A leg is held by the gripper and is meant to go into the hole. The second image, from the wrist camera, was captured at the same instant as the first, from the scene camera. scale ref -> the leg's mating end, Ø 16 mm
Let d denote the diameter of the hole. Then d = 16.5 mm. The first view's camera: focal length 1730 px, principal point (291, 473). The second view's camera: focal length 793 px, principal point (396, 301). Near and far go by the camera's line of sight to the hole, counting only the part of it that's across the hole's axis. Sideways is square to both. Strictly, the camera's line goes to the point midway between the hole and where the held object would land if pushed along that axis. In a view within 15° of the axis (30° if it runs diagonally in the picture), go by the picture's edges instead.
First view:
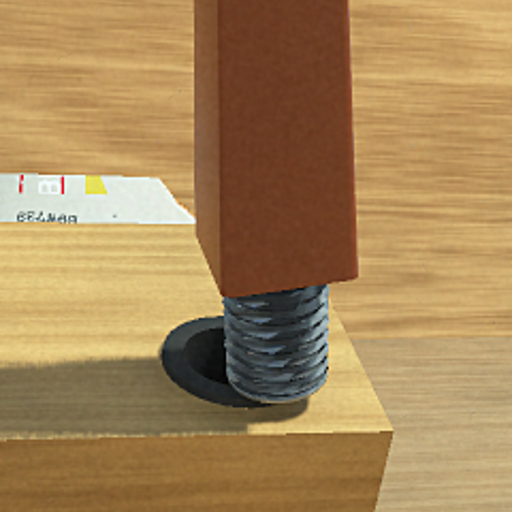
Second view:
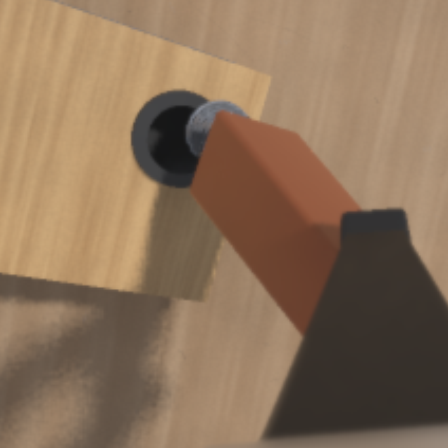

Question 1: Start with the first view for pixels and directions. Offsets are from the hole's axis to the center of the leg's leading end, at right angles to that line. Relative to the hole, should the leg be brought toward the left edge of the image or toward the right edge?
It should be brought toward the left edge.

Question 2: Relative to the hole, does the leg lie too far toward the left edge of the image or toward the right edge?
It lies too far toward the right edge.

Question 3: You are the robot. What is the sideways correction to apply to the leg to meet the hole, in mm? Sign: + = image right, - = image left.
-6.8 mm

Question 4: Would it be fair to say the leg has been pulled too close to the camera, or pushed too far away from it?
pulled

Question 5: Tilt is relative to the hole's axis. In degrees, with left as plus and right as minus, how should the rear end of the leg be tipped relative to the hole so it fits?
-9.6°

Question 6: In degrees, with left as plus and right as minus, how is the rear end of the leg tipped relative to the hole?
+9.6°

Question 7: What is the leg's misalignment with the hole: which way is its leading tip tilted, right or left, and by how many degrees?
Right, 9.6 degrees

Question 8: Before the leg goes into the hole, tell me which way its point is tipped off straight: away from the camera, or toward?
Away
